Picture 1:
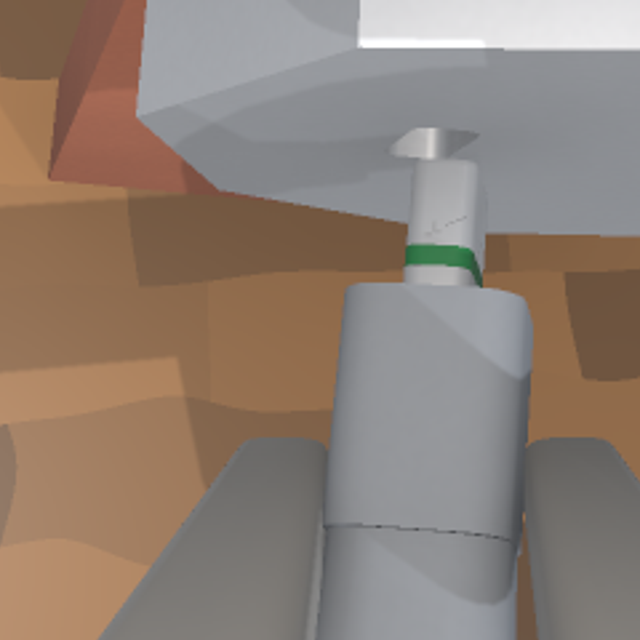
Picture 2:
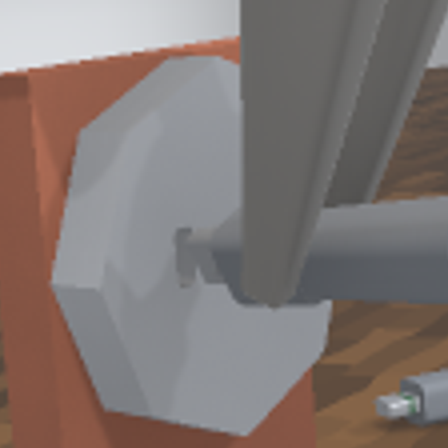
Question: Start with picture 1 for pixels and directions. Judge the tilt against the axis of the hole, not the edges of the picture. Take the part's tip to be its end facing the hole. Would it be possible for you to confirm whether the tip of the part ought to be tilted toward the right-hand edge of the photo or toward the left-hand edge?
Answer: It ought to be tilted toward the left-hand edge.

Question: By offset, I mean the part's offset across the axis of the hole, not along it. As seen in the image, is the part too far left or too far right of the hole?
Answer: Too far right

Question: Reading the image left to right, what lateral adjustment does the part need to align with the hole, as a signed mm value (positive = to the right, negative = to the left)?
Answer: -1.6 mm

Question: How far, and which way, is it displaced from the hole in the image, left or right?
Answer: 1.6 mm right

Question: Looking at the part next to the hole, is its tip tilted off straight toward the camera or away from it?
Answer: Its tip is tilted off away from the camera.
